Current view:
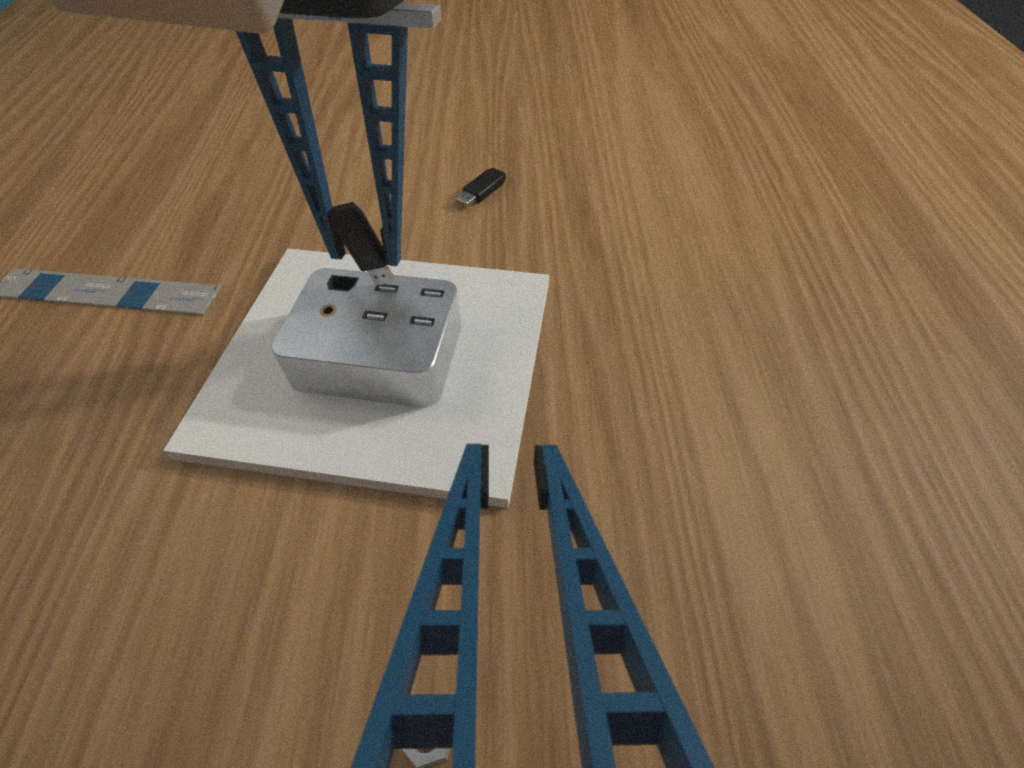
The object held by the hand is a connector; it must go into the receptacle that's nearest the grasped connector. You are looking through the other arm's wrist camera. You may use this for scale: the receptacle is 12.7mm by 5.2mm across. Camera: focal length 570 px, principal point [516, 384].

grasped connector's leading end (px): [385, 282]
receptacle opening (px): [386, 288]
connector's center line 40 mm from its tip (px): [350, 222]
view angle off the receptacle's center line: 48.4 degrees
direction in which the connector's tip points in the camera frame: [0.32, 0.68, 0.66]
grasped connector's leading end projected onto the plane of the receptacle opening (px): [386, 287]
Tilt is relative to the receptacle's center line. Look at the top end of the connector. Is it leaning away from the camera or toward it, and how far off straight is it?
Away from the camera, 13.4 degrees
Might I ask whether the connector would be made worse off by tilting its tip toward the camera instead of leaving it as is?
Yes
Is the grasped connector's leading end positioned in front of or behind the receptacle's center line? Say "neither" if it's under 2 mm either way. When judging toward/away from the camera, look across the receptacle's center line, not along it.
neither
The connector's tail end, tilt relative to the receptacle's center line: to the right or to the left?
left
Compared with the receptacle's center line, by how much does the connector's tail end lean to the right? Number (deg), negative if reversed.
-15.2
